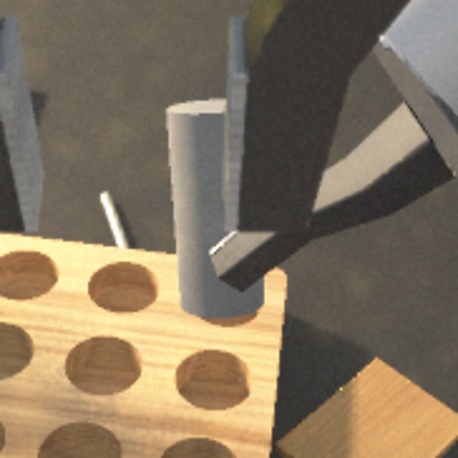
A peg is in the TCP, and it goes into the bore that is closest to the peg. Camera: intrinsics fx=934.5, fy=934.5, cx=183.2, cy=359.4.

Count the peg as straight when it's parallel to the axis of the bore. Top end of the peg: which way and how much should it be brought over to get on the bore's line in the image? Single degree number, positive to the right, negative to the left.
8°
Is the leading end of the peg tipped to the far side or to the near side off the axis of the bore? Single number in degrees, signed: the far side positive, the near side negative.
-26
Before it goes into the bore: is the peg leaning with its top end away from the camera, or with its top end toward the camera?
away
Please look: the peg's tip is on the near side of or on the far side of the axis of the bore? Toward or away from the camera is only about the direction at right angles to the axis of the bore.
far side
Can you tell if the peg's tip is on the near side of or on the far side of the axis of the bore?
far side
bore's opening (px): (213, 379)
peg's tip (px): (222, 303)
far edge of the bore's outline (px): (216, 349)
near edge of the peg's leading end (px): (218, 318)
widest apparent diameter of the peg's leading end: 84 px
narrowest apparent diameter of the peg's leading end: 29 px
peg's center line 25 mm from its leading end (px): (218, 223)
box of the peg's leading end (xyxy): [180, 289, 264, 318]
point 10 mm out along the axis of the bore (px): (215, 359)
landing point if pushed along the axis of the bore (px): (215, 373)
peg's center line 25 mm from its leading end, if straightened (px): (228, 242)
